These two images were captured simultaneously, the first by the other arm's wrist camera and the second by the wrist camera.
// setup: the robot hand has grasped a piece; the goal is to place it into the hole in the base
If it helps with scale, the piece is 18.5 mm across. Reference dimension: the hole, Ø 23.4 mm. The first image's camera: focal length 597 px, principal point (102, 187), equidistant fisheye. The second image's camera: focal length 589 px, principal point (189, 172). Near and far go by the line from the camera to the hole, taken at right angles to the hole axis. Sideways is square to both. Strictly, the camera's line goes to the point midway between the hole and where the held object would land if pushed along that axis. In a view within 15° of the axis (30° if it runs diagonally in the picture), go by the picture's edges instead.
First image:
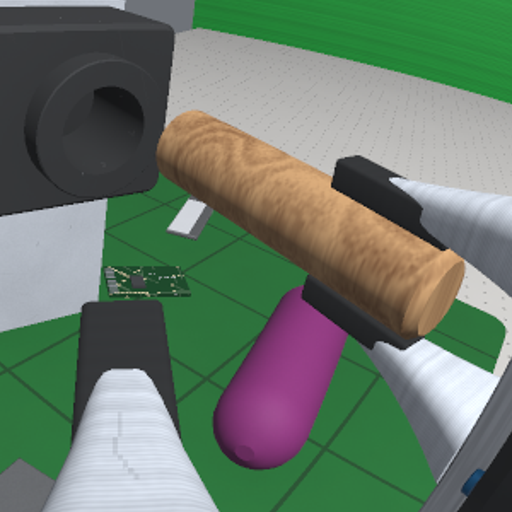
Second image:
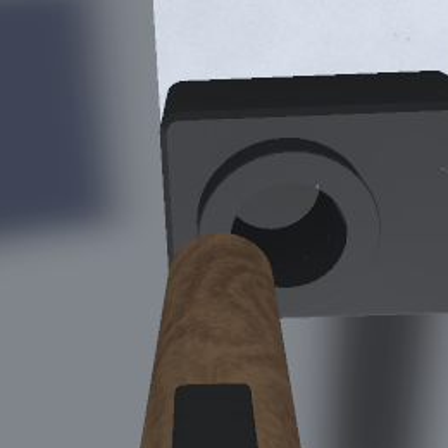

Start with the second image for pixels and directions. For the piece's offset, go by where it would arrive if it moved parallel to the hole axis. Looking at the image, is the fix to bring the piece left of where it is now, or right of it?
The fix is to bring it right.
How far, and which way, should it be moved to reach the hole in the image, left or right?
14 mm right
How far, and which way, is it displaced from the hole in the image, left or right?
14 mm left
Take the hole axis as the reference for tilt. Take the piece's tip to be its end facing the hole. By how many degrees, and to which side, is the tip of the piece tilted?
2° to the right
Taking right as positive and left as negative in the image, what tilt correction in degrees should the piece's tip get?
-2°
